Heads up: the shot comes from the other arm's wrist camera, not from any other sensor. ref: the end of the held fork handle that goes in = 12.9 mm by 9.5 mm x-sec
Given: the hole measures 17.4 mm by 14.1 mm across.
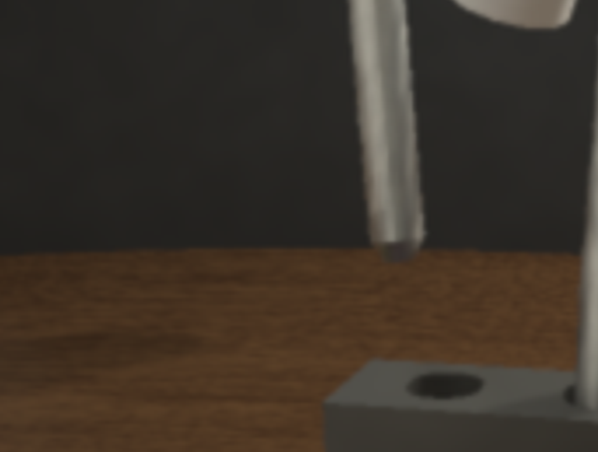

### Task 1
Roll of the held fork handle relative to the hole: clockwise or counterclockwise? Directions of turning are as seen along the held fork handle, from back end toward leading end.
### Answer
counterclockwise

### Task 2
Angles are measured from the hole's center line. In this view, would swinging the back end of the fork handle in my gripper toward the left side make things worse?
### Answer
Yes

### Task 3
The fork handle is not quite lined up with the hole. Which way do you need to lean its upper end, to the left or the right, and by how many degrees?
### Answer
To the right, 5.2°

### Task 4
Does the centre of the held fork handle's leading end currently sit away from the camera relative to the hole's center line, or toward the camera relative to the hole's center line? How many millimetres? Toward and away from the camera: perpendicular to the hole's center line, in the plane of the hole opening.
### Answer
Unclear from this view: probably between 0.0 mm and 10.0 mm away. I'd look again from closer, or from another side.

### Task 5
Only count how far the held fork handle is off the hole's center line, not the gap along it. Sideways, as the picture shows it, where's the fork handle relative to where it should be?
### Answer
Too far left

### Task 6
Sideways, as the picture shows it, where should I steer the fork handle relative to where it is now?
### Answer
Further right

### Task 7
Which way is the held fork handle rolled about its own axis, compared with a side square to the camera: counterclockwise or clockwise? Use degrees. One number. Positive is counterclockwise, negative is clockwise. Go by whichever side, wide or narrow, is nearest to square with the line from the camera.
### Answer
-3.3
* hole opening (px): (445, 385)
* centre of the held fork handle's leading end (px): (399, 259)
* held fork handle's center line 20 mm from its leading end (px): (389, 149)
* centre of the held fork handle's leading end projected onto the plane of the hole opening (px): (400, 382)
